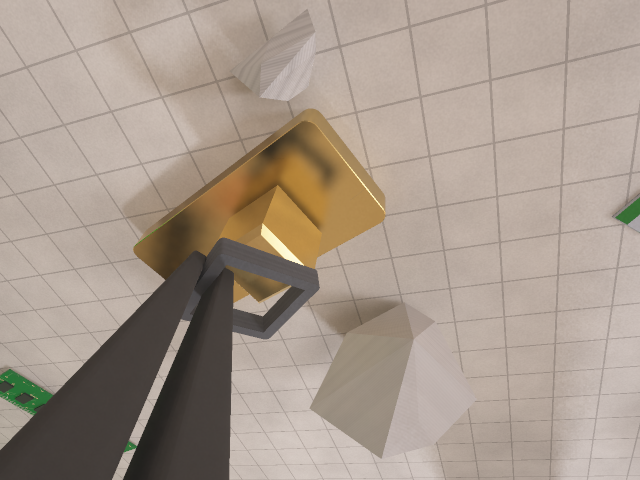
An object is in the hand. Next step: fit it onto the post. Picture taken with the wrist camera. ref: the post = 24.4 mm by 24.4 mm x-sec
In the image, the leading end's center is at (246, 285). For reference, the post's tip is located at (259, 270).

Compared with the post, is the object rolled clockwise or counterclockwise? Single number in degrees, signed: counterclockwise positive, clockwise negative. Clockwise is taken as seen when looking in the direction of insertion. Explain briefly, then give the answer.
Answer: Across its leading end, its midline runs from (196, 270) to (291, 298)
Matched to the post, that would run from (205, 261) to (282, 306)
So it's rolled about 17° counterclockwise
Answer: 17
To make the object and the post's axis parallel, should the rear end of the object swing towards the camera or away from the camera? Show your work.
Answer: Leading end at (246, 285)
10 mm back along its center line: (246, 312)
If it were straight, that would be at (238, 309)
The difference has a component of 1.6 px away from the camera
At about 2.32 px/mm, that's 1.6 / 2.32 = 0.7 mm
Its rear end leans asin(0.7 / 10) = 4° that way, so its leading end points towards the camera
Answer: Towards
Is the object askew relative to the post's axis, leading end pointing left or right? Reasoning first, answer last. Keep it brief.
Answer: Leading end at (246, 285)
10 mm back along its center line: (246, 312)
If it were straight, that would be at (238, 309)
The difference has a component of 9.4 px right
At about 3.5 px/mm, that's 9.4 / 3.5 = 2.7 mm
Its rear end leans asin(2.7 / 10) = 16° that way, so its leading end points left
Answer: Left
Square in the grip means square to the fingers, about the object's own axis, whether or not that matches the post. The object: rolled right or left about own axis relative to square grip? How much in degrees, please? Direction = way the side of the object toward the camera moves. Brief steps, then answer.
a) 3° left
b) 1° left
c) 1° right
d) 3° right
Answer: Across its leading end, its midline runs from (196, 270) to (291, 298)
Square in the fingers, that would run from (197, 268) to (290, 300)
So it's rolled about 3° left
Answer: a
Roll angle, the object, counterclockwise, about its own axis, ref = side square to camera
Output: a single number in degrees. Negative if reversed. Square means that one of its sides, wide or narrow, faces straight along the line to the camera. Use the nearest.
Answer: -27
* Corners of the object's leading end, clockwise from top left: (220, 235), (319, 270), (267, 324), (175, 300)
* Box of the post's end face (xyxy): [215, 234, 304, 302]
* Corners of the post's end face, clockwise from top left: (215, 263), (260, 234), (304, 277), (258, 302)
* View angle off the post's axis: 44°
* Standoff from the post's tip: 7.6 mm
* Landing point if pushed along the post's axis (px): (253, 269)
